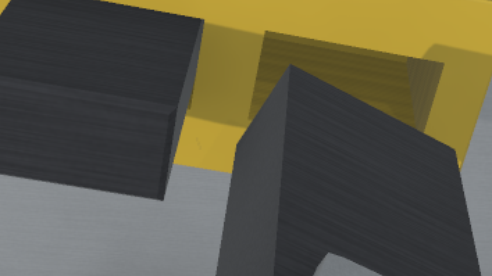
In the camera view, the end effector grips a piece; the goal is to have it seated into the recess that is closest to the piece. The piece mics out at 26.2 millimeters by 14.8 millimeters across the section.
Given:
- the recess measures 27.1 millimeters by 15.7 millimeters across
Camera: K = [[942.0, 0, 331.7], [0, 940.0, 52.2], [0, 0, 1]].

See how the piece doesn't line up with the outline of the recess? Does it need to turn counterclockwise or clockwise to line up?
counterclockwise
